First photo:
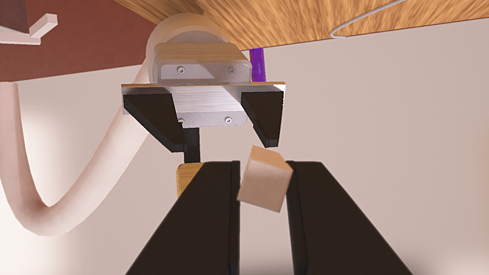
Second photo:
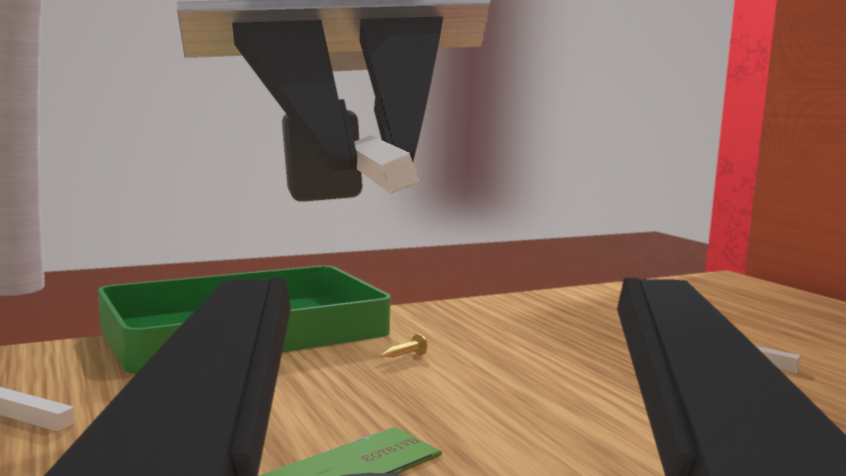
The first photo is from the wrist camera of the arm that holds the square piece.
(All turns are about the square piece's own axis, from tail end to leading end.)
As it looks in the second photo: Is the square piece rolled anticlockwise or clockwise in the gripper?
Anticlockwise
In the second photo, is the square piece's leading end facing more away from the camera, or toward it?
Toward
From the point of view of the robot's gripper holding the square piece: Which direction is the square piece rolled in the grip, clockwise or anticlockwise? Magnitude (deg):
17.0° clockwise
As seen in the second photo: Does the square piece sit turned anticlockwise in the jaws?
Yes
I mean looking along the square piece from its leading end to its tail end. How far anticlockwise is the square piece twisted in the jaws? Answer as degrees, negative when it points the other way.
17.0
